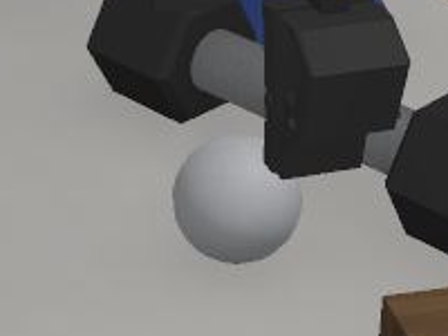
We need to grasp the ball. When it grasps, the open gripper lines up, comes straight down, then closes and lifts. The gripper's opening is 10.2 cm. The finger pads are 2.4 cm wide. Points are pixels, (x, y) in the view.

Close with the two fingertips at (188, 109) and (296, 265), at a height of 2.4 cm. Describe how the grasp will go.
It's held firmly, and lifts cleanly.
